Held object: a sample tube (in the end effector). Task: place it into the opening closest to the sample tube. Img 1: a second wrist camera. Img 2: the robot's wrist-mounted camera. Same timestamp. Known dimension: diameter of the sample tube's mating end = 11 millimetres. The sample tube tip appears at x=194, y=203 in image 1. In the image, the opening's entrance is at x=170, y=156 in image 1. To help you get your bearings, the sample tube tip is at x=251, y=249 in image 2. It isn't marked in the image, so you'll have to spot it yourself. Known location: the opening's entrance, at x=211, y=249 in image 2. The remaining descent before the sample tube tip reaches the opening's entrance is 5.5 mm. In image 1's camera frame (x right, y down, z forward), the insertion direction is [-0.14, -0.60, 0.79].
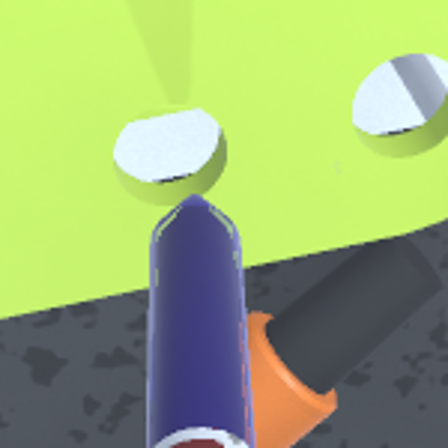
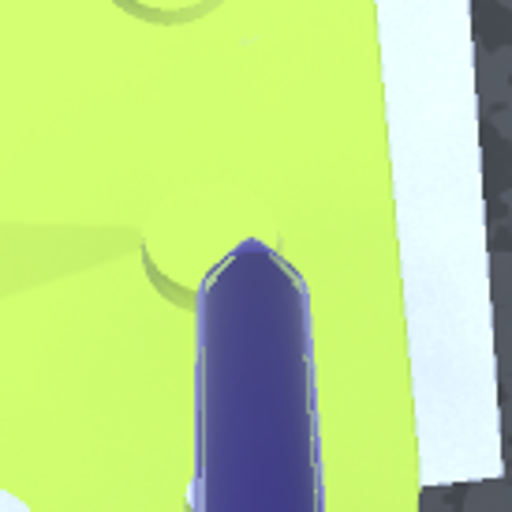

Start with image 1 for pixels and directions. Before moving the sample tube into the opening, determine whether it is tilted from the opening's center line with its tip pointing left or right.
right

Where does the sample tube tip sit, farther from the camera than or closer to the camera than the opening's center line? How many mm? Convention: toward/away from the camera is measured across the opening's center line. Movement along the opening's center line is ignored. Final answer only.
farther, 4.3 mm

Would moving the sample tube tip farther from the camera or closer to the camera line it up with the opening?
closer

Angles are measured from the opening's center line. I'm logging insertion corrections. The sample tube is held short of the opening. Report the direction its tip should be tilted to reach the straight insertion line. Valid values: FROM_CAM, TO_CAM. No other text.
TO_CAM

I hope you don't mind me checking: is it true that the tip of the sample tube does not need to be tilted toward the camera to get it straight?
No

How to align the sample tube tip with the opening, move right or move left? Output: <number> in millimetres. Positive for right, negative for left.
-1.1

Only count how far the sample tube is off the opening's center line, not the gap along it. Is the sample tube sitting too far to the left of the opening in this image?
No

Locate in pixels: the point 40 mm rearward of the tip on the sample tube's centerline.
x=199, y=397

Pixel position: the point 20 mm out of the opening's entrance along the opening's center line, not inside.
x=195, y=239

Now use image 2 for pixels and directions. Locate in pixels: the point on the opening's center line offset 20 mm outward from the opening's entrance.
x=214, y=329

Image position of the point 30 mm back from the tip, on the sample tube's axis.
x=256, y=423

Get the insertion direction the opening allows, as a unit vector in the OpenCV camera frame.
[-0.02, -0.48, 0.88]

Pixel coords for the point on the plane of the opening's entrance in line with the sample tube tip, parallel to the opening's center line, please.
x=249, y=229

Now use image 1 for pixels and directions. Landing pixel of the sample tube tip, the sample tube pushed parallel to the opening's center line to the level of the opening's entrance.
x=187, y=182

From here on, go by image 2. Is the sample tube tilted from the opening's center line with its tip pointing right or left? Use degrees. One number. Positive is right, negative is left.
1.4

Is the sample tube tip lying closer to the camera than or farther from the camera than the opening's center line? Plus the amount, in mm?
closer, 1.9 mm

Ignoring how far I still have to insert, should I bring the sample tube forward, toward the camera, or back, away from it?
I should bring it back.

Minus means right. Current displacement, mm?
-4.1 mm
